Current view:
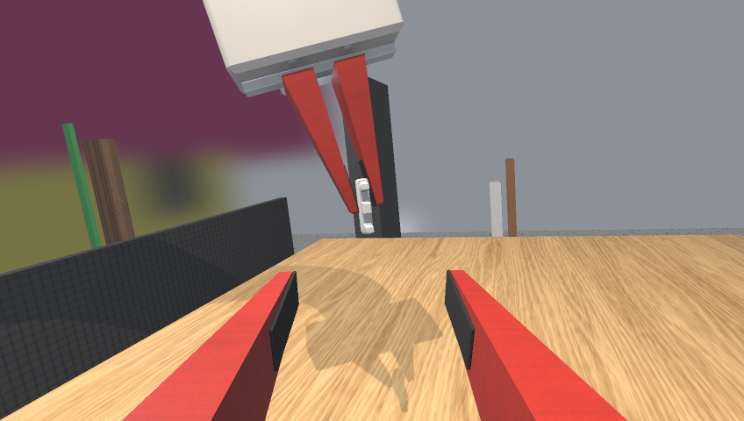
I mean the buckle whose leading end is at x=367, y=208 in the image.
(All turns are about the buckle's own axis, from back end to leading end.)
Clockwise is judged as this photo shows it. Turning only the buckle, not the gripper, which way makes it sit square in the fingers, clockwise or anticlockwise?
anticlockwise

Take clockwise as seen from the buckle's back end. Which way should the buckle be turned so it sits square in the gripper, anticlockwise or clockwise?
clockwise
